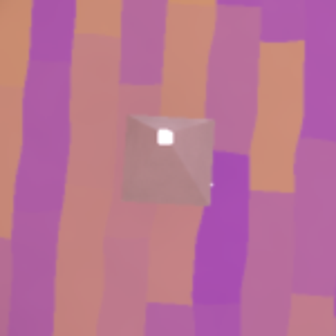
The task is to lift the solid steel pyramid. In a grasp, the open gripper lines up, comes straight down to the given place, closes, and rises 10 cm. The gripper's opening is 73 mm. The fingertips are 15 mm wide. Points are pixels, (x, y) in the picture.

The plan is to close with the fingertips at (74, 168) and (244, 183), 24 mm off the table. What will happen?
It's held firmly, and lifts cleanly.
